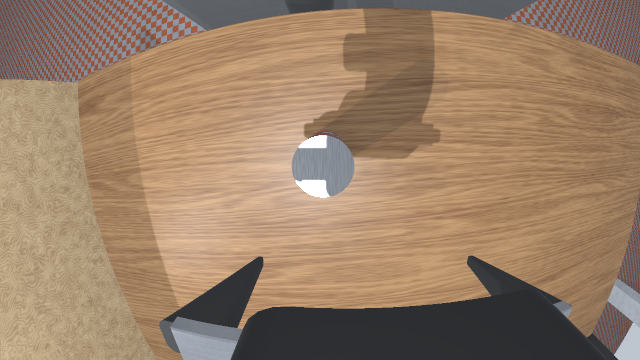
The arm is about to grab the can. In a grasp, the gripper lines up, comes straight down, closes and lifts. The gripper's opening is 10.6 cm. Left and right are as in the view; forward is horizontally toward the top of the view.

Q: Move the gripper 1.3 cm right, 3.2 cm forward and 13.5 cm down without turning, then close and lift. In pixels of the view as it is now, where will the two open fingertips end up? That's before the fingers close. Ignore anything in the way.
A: (309, 159) and (419, 162)

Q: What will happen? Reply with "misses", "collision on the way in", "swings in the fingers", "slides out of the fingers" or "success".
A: collision on the way in

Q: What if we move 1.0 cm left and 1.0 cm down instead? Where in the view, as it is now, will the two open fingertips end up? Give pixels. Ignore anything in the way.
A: (249, 250) and (444, 252)

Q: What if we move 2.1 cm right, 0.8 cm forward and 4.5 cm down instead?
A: (311, 216) and (466, 216)

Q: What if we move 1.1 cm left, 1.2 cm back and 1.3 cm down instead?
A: (251, 265) and (436, 267)

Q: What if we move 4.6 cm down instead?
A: (279, 226) and (437, 227)

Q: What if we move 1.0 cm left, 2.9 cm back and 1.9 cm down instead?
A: (258, 284) and (430, 285)

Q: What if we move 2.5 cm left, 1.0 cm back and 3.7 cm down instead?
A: (240, 244) and (404, 248)

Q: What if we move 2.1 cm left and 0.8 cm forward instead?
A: (221, 244) and (433, 249)

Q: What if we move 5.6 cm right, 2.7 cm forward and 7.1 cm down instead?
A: (363, 178) and (490, 181)
